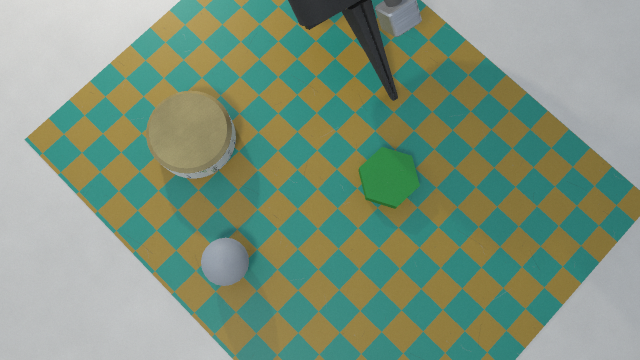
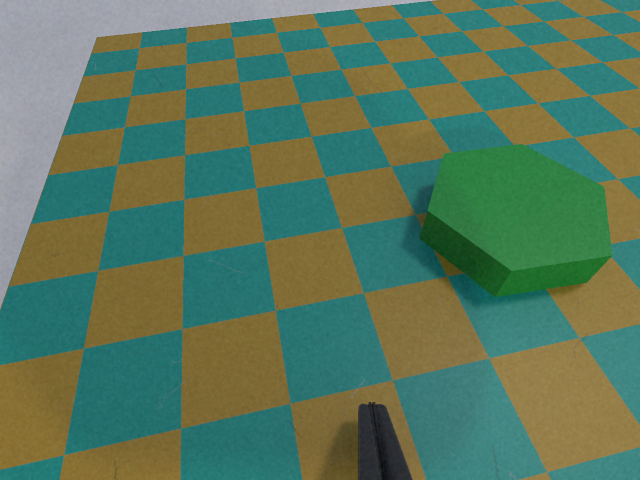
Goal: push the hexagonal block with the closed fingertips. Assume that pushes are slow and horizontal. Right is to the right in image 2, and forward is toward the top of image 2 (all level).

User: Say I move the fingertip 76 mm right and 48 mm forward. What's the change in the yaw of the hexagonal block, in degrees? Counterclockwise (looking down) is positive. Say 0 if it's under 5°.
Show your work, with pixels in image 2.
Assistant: The push goes from (371, 412) to (591, 254).
In image 2, it goes mostly right.
The center of mass is at (509, 213).
The push's line passes below the center of mass.
Pushing right, below the center of mass, turns it counterclockwise.
Answer: 15
